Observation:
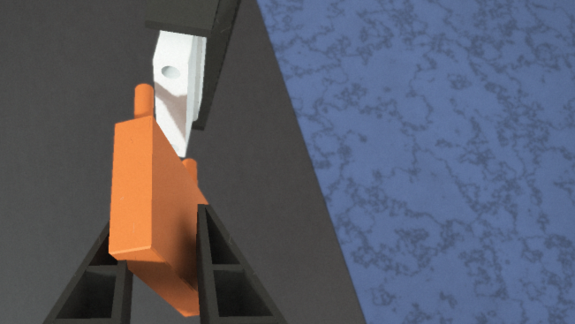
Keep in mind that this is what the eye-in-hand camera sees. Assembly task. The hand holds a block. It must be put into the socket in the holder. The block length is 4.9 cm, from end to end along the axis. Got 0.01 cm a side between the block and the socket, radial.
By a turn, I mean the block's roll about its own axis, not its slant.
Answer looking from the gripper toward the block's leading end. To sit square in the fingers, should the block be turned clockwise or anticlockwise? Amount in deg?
21° clockwise
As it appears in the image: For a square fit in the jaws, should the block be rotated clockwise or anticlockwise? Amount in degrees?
21° clockwise
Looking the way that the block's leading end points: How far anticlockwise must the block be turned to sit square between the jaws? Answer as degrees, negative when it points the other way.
-21
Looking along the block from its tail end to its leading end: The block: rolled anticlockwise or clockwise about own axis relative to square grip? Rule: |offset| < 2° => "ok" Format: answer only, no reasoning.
Anticlockwise
